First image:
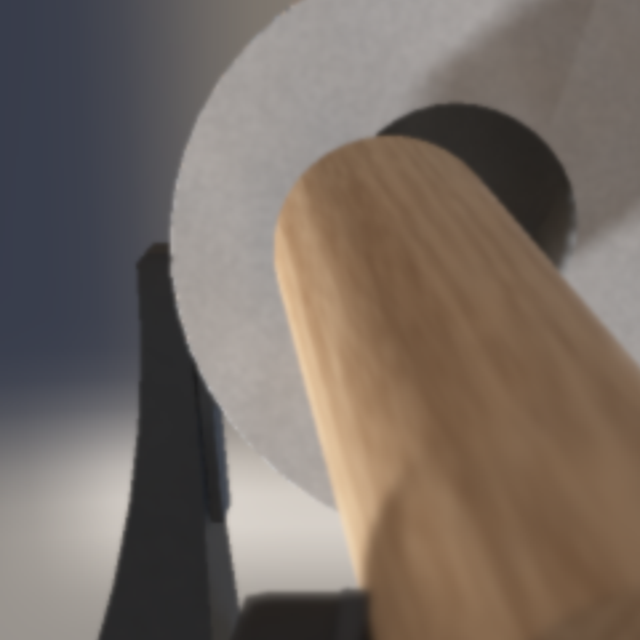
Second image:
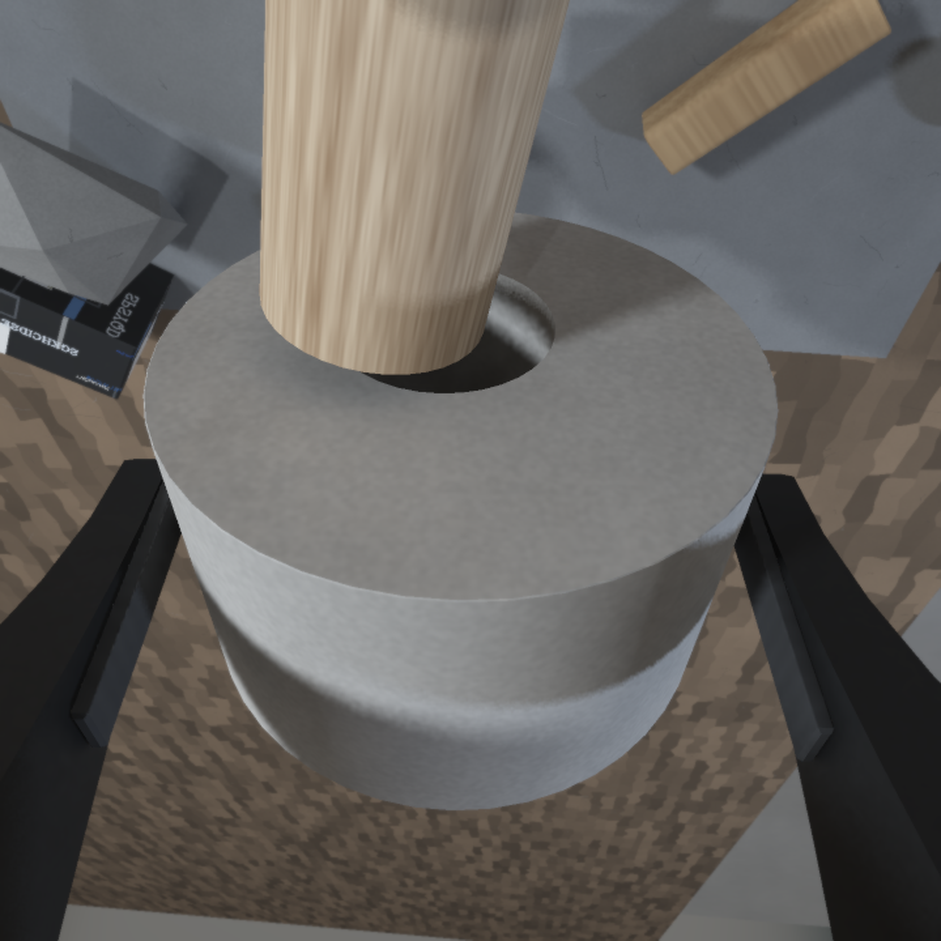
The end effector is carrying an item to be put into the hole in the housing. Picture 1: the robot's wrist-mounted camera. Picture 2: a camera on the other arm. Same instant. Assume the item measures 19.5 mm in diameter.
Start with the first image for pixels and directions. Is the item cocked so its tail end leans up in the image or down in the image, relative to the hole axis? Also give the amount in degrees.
down, 1°
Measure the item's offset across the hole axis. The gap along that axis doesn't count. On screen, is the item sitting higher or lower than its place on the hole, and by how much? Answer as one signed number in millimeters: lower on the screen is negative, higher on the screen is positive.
-1.6 mm
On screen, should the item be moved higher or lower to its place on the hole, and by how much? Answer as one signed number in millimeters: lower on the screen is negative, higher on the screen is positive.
+1.6 mm
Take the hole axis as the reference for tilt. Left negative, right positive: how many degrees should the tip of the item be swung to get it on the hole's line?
10°
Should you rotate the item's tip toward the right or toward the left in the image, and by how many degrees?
Toward the right, 10°
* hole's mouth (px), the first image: (460, 223)
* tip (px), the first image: (390, 251)
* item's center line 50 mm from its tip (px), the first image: (500, 459)
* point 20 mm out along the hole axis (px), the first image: (457, 282)
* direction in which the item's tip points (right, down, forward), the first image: [-0.28, -0.41, 0.87]
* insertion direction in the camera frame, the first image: [-0.10, -0.41, 0.90]
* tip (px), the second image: (375, 302)
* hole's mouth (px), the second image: (443, 322)
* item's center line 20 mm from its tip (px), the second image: (409, 62)
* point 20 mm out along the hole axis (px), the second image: (444, 94)
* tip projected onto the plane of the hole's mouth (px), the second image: (377, 332)
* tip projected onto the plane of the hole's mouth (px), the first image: (392, 243)
